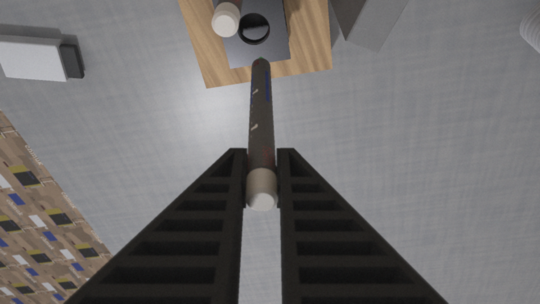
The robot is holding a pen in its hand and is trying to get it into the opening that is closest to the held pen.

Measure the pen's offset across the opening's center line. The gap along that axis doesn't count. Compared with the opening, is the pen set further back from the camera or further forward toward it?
Further back

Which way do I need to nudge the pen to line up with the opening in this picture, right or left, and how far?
Left, 4.4 mm

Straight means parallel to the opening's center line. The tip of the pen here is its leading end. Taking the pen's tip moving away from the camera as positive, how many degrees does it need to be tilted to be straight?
-4°

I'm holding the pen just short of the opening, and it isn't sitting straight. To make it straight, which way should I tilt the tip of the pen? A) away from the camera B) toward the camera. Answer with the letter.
B

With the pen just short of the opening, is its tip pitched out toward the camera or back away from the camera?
Back away from the camera
